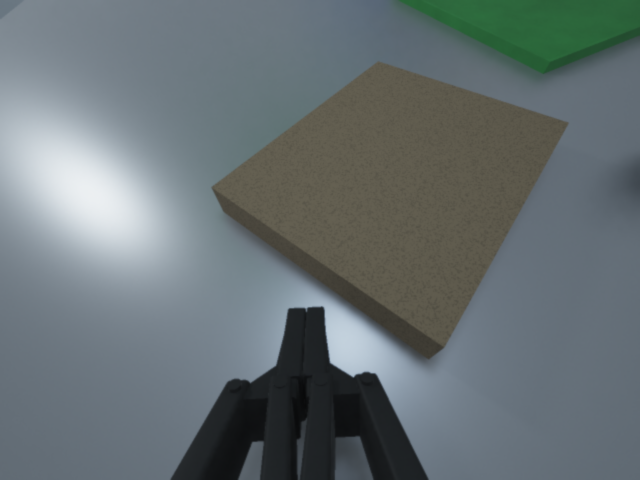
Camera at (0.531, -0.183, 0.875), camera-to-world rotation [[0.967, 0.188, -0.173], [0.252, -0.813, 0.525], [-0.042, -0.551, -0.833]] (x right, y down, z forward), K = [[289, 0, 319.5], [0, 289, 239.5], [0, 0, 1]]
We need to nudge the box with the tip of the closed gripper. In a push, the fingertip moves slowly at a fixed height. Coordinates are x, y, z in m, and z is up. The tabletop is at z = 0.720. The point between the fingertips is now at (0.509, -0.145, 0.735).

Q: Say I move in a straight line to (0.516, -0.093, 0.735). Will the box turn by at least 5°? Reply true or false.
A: false
